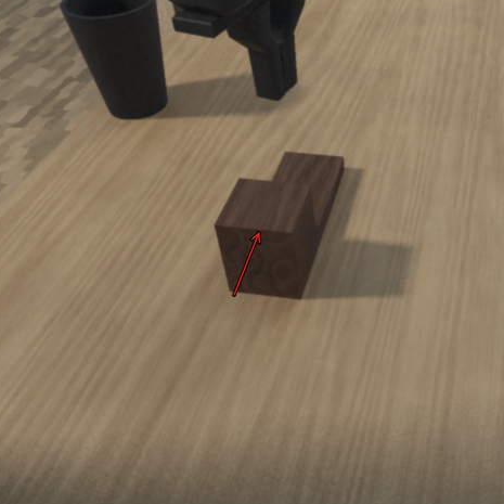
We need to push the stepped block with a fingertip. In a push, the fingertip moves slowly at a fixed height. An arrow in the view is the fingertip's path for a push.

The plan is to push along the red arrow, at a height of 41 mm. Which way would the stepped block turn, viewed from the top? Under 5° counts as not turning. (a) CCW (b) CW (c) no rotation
c
